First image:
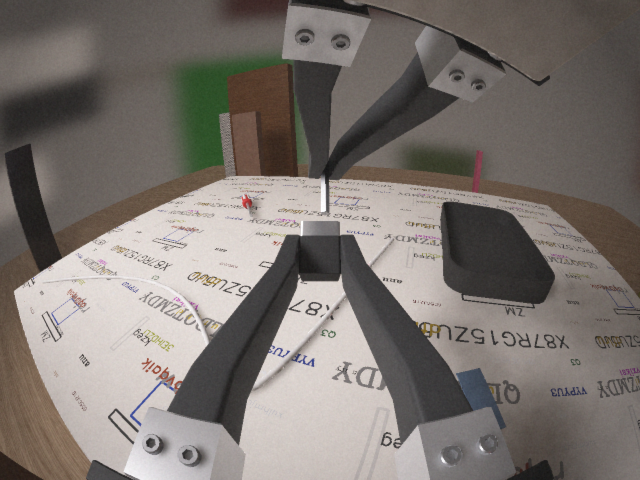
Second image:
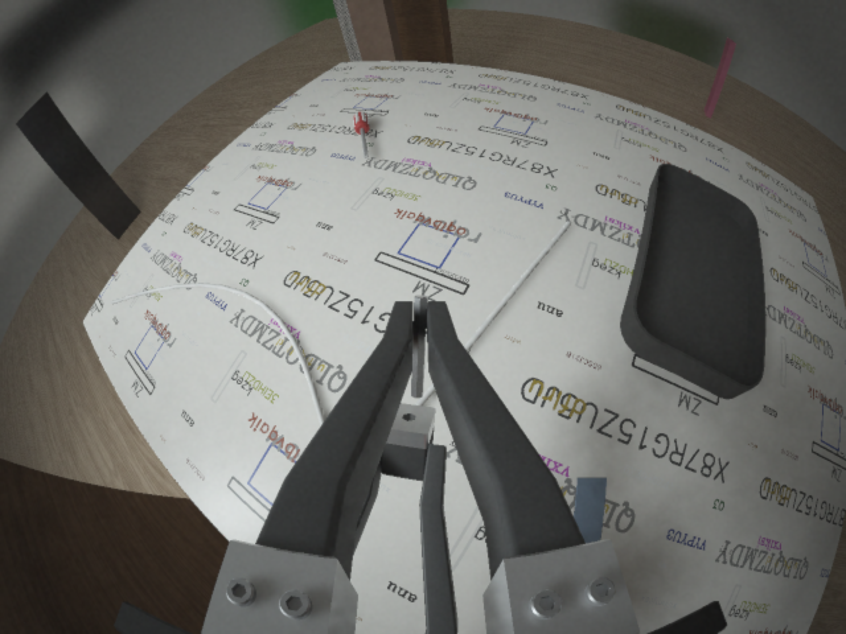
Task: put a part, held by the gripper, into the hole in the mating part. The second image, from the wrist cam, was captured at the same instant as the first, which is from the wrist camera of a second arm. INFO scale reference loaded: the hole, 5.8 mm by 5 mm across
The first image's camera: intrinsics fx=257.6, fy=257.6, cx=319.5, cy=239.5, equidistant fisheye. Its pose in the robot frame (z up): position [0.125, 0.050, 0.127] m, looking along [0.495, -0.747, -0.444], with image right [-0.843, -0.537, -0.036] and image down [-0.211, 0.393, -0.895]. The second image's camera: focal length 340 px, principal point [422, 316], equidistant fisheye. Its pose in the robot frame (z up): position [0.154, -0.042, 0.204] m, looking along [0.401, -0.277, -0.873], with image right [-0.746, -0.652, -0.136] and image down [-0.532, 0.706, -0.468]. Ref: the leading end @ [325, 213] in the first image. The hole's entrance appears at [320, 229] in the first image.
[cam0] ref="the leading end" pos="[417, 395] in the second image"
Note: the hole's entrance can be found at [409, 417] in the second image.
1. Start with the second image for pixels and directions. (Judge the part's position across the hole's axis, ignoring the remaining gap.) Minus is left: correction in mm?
-2.8 mm
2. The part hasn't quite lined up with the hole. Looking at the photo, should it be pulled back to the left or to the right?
It should be pulled back to the left.
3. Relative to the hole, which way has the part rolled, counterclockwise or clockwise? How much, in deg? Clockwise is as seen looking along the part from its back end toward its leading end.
Can't tell exactly from this view: somewhere between 23° clockwise and 20° counterclockwise. I'd look again from closer, or from another side.
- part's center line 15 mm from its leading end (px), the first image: [325, 188]
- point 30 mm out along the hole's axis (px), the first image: [320, 177]
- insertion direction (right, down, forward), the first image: [0.00, 0.94, -0.34]
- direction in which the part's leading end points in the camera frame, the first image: [0.00, 0.94, -0.34]
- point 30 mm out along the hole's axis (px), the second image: [411, 345]
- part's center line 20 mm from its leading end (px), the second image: [419, 346]
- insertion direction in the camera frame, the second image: [-0.04, 0.96, 0.28]
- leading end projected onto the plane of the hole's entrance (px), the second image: [416, 415]
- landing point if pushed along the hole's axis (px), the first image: [325, 230]
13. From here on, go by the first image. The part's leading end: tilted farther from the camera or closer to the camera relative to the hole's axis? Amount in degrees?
0°
